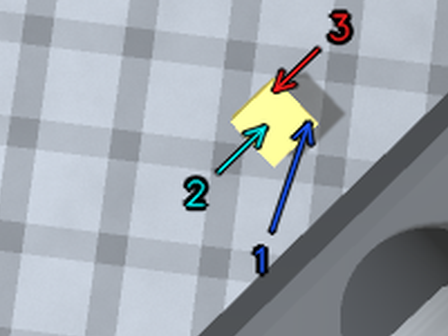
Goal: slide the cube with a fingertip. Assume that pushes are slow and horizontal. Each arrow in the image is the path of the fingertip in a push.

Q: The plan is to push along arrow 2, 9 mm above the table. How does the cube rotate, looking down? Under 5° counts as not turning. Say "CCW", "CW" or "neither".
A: neither
